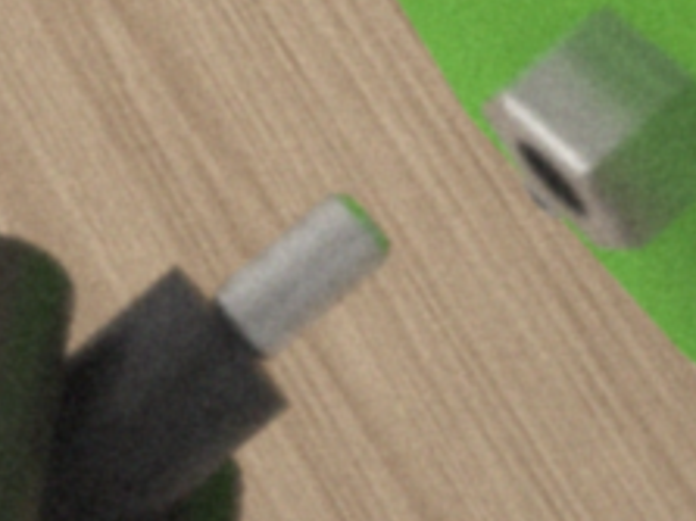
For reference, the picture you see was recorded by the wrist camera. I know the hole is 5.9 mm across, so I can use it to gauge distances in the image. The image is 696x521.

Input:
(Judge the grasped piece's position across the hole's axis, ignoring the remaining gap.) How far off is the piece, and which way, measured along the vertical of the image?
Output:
5.1 mm toward the top

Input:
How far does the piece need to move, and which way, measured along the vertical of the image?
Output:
5.1 mm toward the bottom

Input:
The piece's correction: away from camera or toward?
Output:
Toward the camera.

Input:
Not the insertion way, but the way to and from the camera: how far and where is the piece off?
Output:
5.7 mm too far from the camera

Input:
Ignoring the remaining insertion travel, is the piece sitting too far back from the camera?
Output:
Yes.
